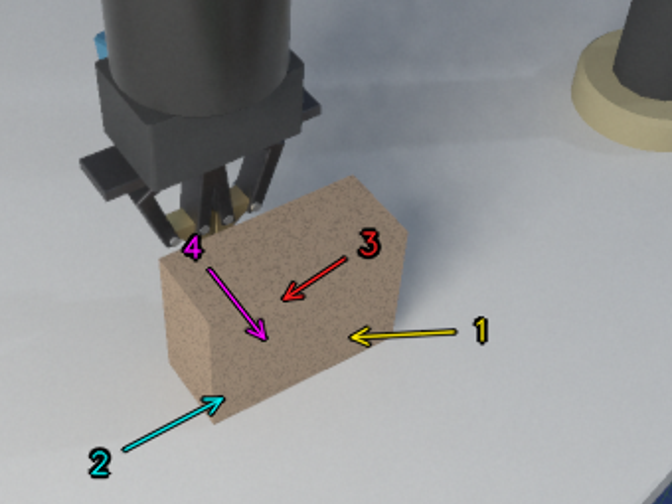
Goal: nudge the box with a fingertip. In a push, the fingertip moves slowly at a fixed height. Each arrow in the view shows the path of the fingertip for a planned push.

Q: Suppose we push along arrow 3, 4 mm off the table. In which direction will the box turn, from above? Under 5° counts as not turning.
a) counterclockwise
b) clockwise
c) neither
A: c
